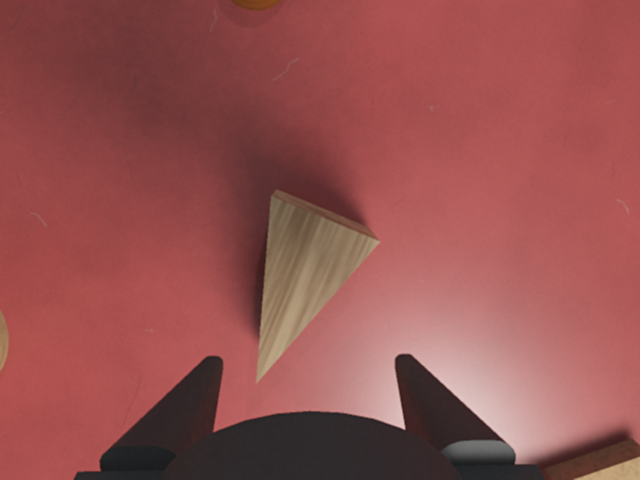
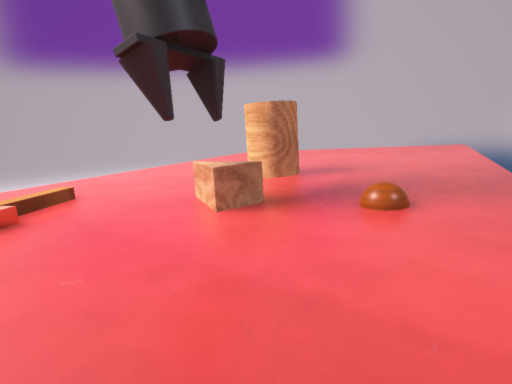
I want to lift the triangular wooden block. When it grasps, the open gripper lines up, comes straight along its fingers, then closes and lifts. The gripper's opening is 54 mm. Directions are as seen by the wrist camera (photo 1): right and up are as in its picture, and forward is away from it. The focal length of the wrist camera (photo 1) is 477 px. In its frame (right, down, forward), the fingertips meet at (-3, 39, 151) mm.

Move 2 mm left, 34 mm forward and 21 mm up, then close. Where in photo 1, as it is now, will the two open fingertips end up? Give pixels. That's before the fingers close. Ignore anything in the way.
(236, 285) and (376, 284)

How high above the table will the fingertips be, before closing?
29 mm

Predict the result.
It's held firmly, and lifts cleanly.

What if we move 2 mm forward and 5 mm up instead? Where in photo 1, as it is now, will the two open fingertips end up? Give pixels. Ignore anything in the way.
(224, 344) and (393, 343)

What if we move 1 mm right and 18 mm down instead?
(228, 419) and (399, 417)

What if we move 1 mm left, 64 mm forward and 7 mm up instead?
(249, 310) and (370, 308)

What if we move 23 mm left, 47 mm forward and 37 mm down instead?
(191, 424) and (321, 422)

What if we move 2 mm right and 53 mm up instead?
(229, 194) and (400, 194)

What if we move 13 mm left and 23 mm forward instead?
(201, 347) and (350, 345)

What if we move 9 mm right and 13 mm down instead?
(251, 403) and (422, 400)

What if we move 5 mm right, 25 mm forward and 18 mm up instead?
(250, 295) and (396, 294)
